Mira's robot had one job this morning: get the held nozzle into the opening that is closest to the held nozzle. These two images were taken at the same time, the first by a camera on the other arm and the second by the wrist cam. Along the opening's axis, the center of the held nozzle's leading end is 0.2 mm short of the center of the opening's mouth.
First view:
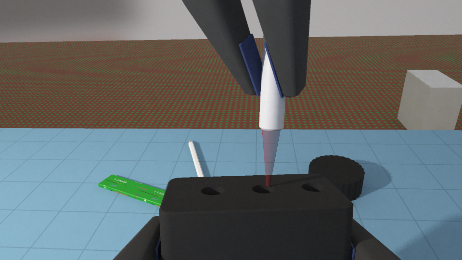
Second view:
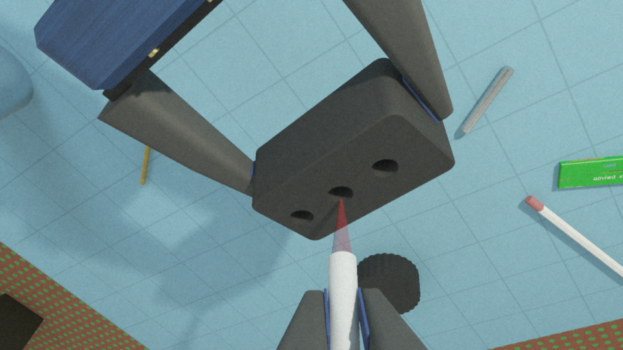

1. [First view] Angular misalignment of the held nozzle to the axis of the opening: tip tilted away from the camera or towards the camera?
Away
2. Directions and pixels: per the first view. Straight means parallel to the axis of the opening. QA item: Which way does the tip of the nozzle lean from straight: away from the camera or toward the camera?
The tip leans 2° away from the camera.
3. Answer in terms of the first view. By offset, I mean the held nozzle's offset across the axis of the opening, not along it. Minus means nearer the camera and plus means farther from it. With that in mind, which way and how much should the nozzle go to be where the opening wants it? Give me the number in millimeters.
-3.9 mm
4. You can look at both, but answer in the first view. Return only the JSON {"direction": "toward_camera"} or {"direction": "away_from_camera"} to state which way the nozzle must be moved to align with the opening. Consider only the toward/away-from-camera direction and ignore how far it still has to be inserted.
{"direction": "toward_camera"}
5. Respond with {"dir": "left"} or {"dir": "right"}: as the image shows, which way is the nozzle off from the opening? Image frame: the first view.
{"dir": "right"}
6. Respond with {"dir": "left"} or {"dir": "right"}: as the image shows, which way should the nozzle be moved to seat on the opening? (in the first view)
{"dir": "left"}
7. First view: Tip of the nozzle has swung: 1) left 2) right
1
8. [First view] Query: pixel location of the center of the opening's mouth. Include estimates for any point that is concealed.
[263, 188]
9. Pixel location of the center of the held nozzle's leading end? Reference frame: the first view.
[268, 185]
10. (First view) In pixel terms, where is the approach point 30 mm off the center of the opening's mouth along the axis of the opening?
[264, 131]
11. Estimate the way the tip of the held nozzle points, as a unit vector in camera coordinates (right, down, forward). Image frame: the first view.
[-0.03, 0.97, 0.22]
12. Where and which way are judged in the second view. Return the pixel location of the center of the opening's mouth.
[340, 194]
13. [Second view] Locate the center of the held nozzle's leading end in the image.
[340, 200]
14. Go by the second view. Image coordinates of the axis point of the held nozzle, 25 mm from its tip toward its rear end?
[341, 246]
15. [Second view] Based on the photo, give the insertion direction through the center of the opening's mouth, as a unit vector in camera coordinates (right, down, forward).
[-0.02, -0.76, 0.65]
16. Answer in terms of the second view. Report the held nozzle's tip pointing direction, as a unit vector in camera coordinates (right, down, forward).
[0.02, -0.76, 0.65]
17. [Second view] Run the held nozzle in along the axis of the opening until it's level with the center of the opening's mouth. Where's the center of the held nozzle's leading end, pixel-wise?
[340, 200]
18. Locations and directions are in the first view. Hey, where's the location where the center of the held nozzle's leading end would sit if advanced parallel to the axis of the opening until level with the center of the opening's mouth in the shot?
[268, 186]
